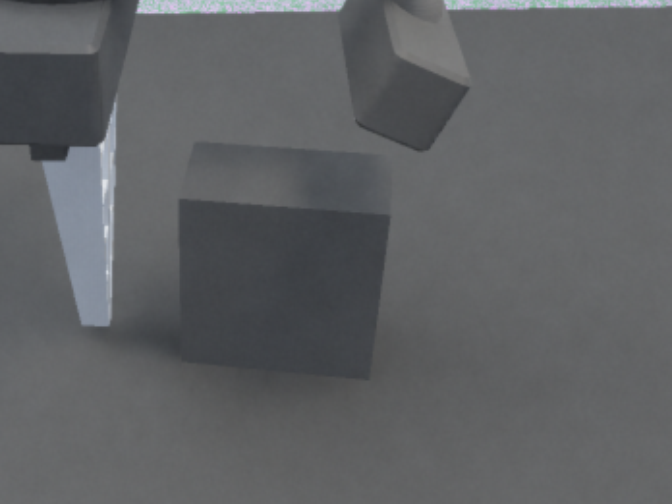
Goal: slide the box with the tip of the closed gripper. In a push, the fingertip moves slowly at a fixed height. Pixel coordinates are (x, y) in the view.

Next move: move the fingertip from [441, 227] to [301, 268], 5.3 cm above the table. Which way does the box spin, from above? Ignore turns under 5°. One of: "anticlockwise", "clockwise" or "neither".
clockwise
